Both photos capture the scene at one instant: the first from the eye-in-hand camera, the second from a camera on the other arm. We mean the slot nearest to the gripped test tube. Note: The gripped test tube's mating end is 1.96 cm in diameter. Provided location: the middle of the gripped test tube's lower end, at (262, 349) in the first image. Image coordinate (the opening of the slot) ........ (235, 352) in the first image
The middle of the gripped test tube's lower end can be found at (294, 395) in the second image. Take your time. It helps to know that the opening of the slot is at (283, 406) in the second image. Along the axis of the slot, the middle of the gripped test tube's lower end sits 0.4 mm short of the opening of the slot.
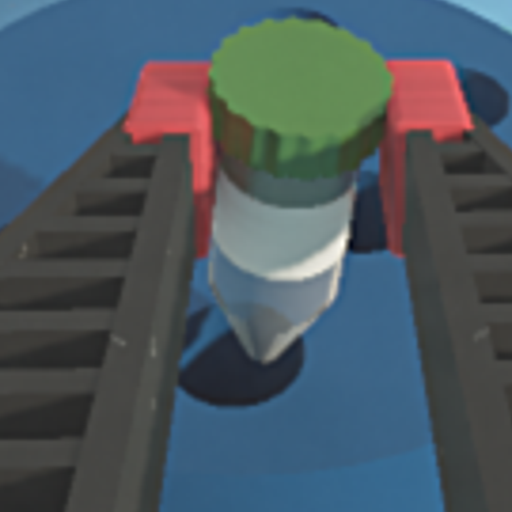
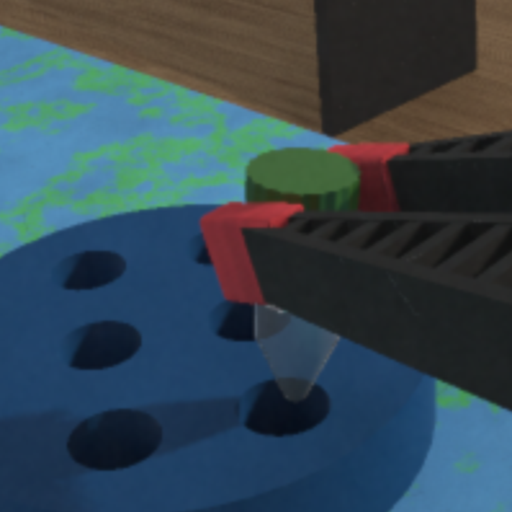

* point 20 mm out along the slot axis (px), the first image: (234, 264)
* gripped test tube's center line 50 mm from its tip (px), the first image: (295, 119)
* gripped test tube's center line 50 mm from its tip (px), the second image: (301, 203)
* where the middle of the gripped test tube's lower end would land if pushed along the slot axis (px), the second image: (295, 397)
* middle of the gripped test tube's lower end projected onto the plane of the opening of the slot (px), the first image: (262, 351)

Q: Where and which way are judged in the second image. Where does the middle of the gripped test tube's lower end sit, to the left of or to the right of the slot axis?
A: right

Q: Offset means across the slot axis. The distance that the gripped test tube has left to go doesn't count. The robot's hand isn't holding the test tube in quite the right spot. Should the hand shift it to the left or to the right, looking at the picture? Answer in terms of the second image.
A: It should shift it to the left.

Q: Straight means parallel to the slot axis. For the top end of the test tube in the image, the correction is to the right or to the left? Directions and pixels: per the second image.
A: left

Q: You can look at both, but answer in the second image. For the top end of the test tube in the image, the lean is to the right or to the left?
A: right

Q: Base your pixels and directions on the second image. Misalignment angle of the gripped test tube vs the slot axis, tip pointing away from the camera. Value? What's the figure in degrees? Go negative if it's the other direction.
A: -1

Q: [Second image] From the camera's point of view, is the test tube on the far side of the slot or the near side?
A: The far side

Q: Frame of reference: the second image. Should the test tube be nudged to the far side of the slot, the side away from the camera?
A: No

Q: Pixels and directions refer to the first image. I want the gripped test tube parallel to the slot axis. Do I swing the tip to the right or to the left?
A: right

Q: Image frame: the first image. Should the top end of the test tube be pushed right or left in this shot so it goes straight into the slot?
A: Left.
